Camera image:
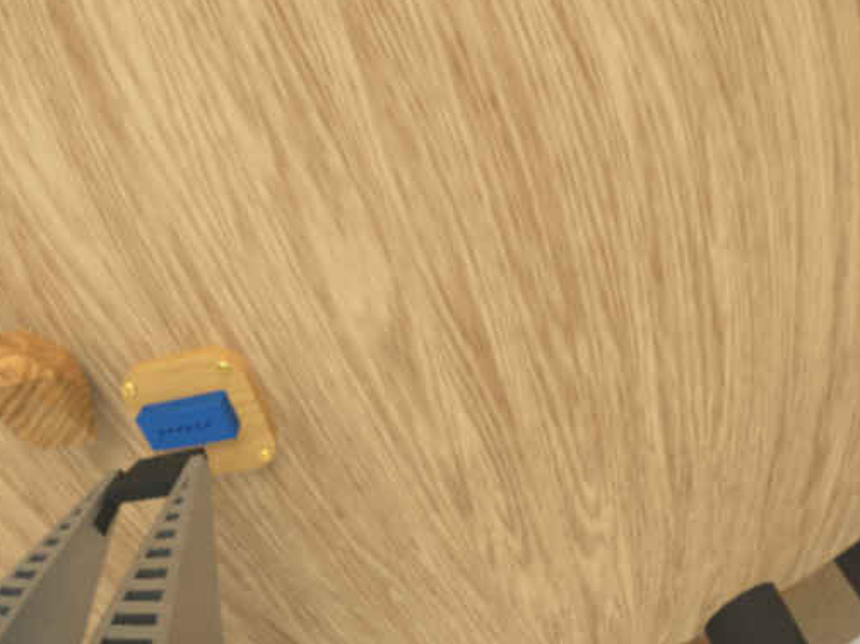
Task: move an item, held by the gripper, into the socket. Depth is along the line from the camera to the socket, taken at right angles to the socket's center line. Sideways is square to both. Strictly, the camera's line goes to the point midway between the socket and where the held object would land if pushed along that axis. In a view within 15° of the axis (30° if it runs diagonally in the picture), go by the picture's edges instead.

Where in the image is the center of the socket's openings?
(184, 429)
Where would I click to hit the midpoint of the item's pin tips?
(181, 451)
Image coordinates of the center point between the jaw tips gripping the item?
(158, 470)
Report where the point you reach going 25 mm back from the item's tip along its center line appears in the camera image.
(147, 487)
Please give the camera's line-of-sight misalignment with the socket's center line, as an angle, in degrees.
43°
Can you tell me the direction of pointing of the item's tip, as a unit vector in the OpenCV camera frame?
[0.06, -0.10, 0.99]
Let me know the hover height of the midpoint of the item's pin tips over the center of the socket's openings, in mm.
11.4 mm
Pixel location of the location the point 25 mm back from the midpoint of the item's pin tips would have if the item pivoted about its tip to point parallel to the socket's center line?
(157, 511)
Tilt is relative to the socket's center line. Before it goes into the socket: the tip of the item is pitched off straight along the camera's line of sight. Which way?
Away from the lens
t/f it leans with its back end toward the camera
true
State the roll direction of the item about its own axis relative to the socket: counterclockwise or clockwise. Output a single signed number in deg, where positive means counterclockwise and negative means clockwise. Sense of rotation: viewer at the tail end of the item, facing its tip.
2
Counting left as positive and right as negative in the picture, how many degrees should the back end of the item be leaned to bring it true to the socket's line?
-11°
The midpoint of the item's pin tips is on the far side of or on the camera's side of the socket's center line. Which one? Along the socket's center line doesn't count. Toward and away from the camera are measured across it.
camera's side
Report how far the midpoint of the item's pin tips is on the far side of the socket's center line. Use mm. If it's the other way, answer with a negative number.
-1.8
